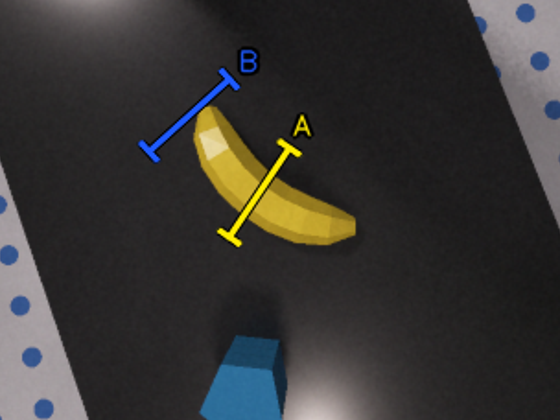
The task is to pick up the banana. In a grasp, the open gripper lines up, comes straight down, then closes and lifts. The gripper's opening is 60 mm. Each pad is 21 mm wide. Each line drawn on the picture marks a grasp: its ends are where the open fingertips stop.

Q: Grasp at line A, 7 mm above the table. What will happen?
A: It's held firmly, and lifts cleanly.
